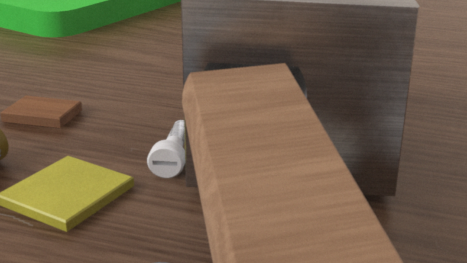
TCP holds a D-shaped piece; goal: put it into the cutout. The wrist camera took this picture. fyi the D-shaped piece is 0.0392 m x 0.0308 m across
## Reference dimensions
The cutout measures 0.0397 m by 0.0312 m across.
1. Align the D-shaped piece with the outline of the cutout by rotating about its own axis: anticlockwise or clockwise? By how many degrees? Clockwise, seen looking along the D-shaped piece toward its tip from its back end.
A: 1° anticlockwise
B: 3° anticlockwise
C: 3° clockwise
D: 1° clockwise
C
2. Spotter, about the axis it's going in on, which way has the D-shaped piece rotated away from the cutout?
Counterclockwise
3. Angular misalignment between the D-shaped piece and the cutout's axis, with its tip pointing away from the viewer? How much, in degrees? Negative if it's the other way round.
-1
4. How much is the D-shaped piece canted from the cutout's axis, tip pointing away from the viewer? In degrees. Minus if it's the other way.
-1
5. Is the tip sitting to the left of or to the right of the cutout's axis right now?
left
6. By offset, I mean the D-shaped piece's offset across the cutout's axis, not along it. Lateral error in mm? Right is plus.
-4.3 mm
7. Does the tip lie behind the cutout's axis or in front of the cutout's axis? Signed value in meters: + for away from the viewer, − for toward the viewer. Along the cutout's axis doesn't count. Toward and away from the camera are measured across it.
-0.0034
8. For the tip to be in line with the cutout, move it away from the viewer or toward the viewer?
away
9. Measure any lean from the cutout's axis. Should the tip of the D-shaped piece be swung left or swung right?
It should be swung right.
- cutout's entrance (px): x=252, y=93
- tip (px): x=239, y=97
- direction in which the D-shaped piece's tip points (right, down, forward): [-0.25, -0.45, 0.86]
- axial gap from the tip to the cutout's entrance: 0.0135 m
